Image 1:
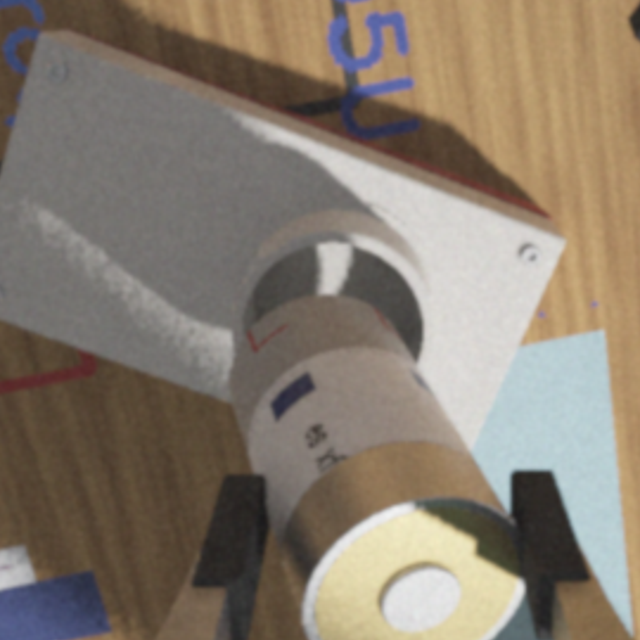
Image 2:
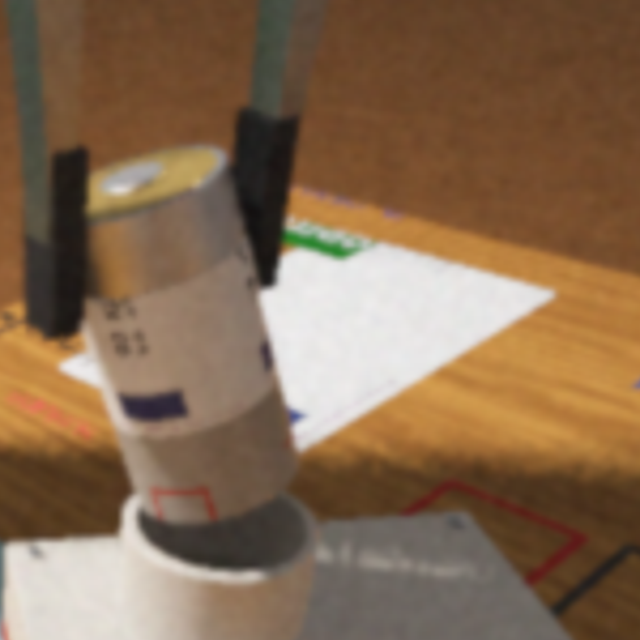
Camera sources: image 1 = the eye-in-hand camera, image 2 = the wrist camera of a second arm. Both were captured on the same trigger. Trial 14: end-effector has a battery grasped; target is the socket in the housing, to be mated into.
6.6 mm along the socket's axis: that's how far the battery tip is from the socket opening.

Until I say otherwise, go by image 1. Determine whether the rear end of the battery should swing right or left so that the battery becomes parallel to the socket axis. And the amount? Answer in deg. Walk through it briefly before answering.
Leading end at (317, 373)
50 mm back along its center line: (396, 544)
If it were straight, that would be at (299, 488)
The difference has a component of 105.4 px right
At about 6.94 px/mm, that's 105.4 / 6.94 = 15.2 mm
Its rear end leans asin(15.2 / 50) = 18° that way, so its leading end points left
Answer: 18 degrees left

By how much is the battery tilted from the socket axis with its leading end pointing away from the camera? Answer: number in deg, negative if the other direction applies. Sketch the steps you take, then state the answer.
Leading end at (317, 373)
50 mm back along its center line: (396, 544)
If it were straight, that would be at (299, 488)
The difference has a component of 51.9 px farther from the camera
At about 6.28 px/mm, that's 51.9 / 6.28 = 8.3 mm
Its rear end leans asin(8.3 / 50) = 10° that way, so its leading end points closer to the camera
Answer: -10

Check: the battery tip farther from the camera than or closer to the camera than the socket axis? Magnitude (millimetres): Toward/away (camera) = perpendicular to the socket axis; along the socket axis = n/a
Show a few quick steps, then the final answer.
Image 1: leading end at (317, 373), socket at (333, 332)
Image 2: leading end at (218, 476), socket at (221, 522)
Let g be the gap along the axis, d the offset away from image 1's camera, and s the offset to the right in image 1
s ≈ -1.9 mm
In image 1 it looks 7.8 mm out along the axis: 0.29 g + 0.96 d + 0.02 s = 7.8
In image 2 it looks 9.0 mm out along the axis: 0.84 g + 0.45 d - 0.3 s = 9.0
Solving: g = 6.8 mm, d = 6.1 mm
Answer: 6.1 mm farther

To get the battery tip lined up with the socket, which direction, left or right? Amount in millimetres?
1.9 mm right

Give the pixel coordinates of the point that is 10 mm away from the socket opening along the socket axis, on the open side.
(331, 348)

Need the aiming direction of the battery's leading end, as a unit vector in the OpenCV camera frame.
[-0.27, -0.50, 0.82]

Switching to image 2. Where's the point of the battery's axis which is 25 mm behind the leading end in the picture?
(186, 366)

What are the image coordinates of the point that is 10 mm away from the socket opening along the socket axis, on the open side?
(227, 479)

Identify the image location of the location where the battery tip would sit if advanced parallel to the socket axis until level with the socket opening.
(214, 504)

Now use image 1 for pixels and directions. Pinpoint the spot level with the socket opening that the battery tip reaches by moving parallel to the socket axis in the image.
(319, 362)
